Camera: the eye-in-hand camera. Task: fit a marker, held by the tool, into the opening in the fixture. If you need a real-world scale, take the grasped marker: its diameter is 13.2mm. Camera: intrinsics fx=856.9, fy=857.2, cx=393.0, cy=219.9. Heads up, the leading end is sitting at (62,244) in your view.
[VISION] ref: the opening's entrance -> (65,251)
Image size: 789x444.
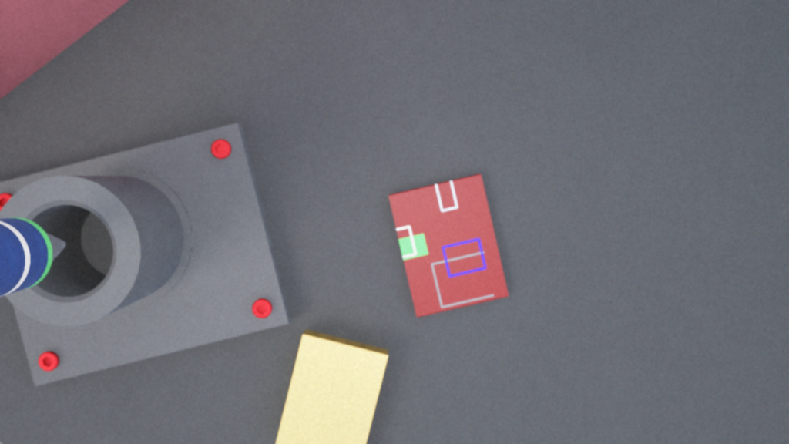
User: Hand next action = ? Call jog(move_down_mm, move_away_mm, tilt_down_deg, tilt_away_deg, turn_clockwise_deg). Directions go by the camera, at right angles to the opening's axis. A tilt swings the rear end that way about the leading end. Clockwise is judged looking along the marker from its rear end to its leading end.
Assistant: jog(1.5, -0.1, 0, 0, 0)

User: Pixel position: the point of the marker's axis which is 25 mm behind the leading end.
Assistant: (7,255)

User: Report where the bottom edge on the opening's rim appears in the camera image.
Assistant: (75,296)

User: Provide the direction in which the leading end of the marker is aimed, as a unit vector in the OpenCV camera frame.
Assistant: [0.01, -0.05, 1.00]

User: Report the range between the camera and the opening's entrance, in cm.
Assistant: 19.0 cm

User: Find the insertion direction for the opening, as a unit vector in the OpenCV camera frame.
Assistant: [0.00, -0.05, 1.00]

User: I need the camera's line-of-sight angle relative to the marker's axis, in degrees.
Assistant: 22°

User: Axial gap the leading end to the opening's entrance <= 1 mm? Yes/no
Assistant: Yes

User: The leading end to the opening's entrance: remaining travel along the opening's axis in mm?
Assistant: 0.2 mm
